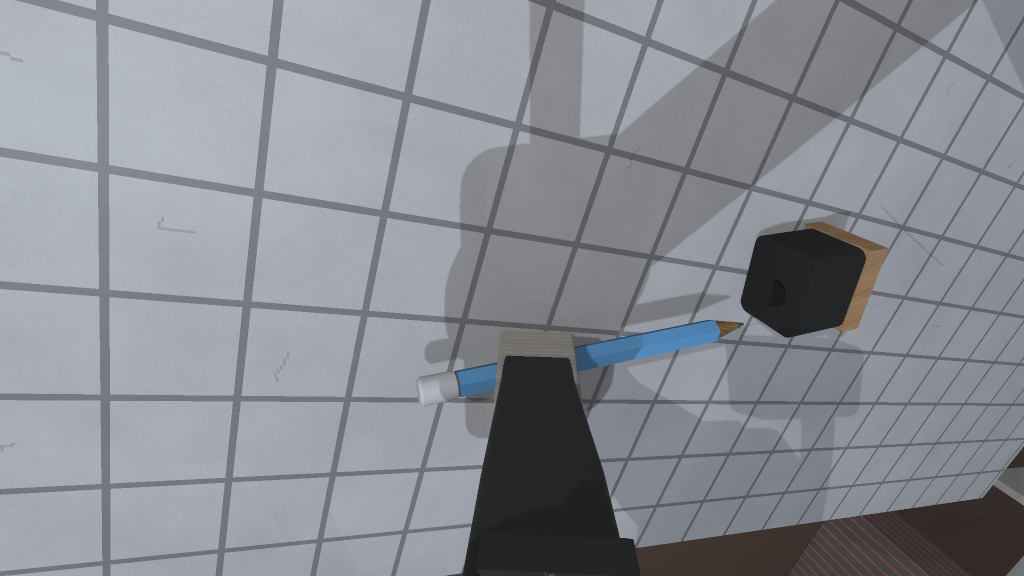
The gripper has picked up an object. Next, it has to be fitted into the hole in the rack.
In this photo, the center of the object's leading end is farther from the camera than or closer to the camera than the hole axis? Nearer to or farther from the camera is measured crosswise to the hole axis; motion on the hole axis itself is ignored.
Farther
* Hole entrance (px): [773, 293]
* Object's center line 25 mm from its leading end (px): [692, 334]
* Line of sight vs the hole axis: 45°
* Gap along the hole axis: 15 mm
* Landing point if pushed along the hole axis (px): [771, 317]
